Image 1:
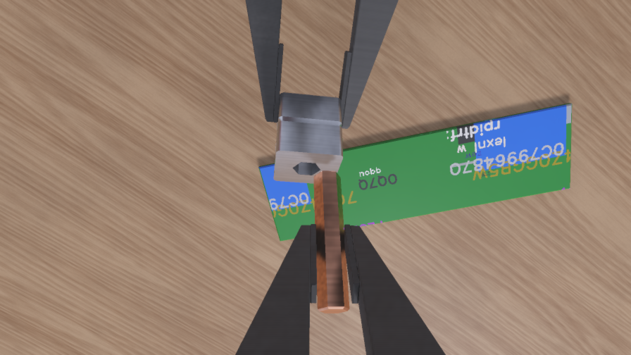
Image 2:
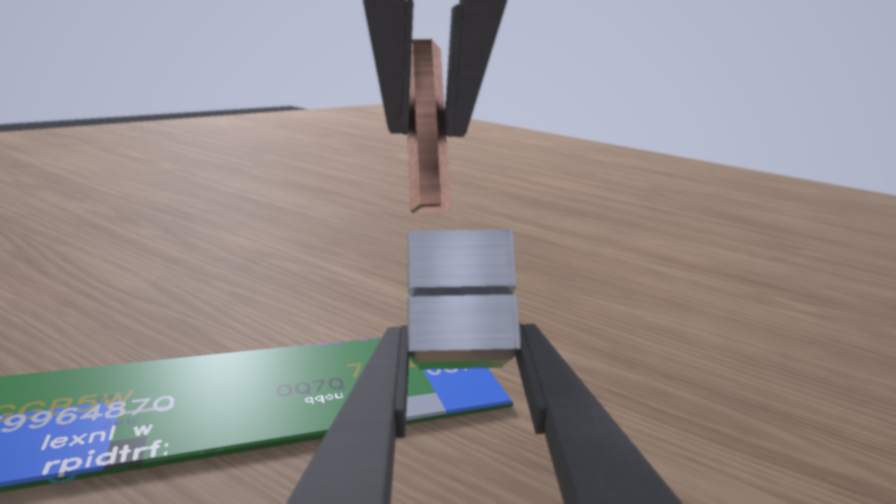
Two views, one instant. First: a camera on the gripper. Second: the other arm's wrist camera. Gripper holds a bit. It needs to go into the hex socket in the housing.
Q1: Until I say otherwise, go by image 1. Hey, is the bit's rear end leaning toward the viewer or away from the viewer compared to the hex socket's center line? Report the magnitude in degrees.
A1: 0°
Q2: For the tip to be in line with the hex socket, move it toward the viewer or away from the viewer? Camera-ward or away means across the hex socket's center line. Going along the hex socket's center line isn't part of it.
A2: away
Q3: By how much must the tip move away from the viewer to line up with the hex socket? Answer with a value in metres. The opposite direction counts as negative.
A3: 0.0048
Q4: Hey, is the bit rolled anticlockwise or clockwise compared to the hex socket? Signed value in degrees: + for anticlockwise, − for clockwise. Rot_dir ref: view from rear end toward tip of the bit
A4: 1
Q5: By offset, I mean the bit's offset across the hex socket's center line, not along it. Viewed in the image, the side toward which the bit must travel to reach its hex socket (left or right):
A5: Left
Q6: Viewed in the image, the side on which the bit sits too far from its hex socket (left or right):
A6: Right
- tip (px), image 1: [327, 175]
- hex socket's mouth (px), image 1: [306, 168]
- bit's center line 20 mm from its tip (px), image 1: [330, 239]
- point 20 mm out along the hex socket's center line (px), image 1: [305, 228]
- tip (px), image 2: [430, 212]
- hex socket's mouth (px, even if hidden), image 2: [458, 245]
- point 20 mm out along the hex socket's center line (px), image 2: [455, 158]
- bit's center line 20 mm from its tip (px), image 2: [426, 123]
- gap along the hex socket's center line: 0.0051 m
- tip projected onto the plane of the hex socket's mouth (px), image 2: [431, 237]
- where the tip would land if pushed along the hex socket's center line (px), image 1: [326, 161]
